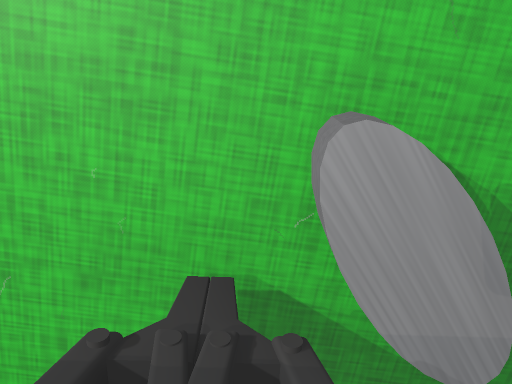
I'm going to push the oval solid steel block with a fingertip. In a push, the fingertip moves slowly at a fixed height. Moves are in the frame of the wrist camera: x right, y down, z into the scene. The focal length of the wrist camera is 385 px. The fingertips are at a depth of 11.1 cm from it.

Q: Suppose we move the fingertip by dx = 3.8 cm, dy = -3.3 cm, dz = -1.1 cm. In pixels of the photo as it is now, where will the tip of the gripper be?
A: [352, 180]

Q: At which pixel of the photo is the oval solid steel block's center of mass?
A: [412, 257]

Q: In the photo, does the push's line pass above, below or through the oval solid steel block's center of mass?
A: Above it

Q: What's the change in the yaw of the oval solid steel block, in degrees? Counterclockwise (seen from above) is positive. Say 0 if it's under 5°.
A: -27
